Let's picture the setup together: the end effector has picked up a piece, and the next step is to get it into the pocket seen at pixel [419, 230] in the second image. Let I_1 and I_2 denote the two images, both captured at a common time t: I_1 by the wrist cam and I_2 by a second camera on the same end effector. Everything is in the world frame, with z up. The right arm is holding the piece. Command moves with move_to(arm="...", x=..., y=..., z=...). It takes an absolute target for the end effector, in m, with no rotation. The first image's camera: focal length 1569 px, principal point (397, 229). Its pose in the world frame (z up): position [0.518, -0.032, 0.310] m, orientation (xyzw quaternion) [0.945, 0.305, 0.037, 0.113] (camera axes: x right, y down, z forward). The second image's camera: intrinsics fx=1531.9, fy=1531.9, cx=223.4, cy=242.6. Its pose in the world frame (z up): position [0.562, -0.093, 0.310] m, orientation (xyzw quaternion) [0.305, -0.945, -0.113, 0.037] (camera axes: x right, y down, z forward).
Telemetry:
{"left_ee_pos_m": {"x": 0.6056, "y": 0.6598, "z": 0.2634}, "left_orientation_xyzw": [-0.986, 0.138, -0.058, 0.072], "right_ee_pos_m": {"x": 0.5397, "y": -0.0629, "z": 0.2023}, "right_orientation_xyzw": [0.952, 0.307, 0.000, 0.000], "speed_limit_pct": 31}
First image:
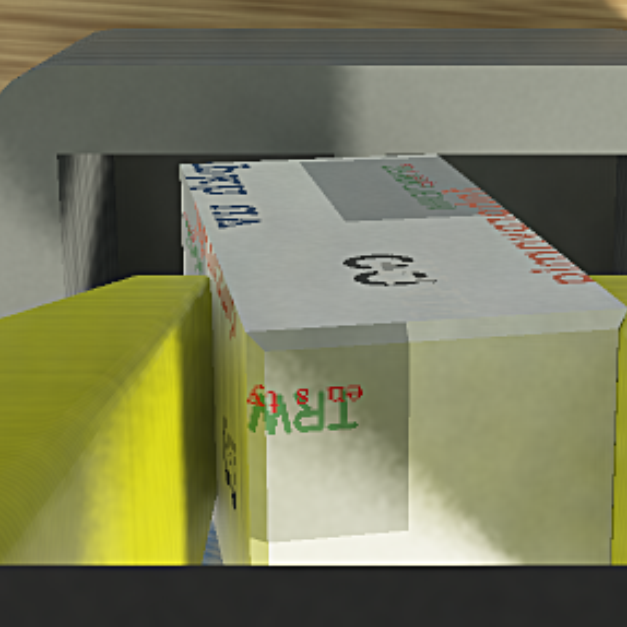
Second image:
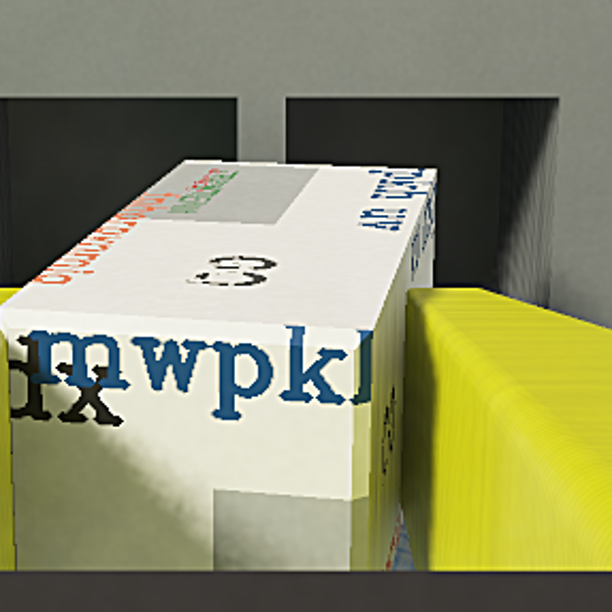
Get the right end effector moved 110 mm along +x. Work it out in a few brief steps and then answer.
Now at {"x": 0.5397, "y": -0.0629, "z": 0.2023}
Move by {"x": 0.1100, "y": 0.0000, "z": 0.0000}
x: 0.5397 + 0.1100 = 0.6497
y: -0.0629 + 0.0000 = -0.0629
z: 0.2023 + 0.0000 = 0.2023
=> move_to(arm="right", x=0.6497, y=-0.0629, z=0.2023)
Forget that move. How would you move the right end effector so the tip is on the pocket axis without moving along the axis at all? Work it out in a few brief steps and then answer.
Now at {"x": 0.5397, "y": -0.0629, "z": 0.2023}
Move by {"x": -0.0073, "y": -0.0090, "z": 0.0000}
x: 0.5397 - 0.0073 = 0.5324
y: -0.0629 - 0.0090 = -0.0719
z: 0.2023 + 0.0000 = 0.2023
=> move_to(arm="right", x=0.5324, y=-0.0719, z=0.2023)
